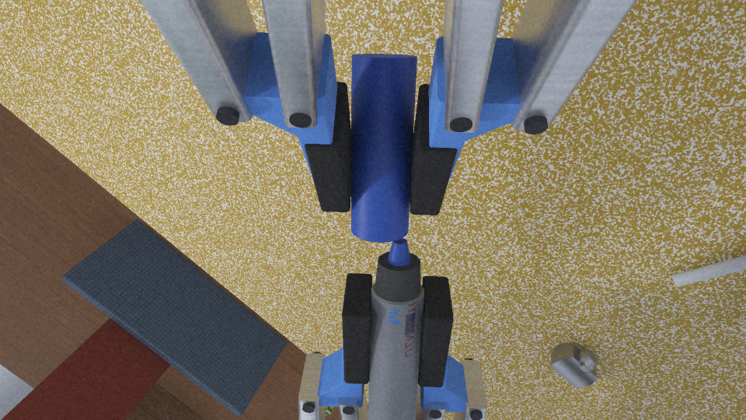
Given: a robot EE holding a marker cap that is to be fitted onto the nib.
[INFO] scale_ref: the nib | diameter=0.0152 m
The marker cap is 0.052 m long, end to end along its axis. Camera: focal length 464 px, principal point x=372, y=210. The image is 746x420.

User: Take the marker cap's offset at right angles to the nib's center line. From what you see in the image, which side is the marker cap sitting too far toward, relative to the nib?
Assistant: The left
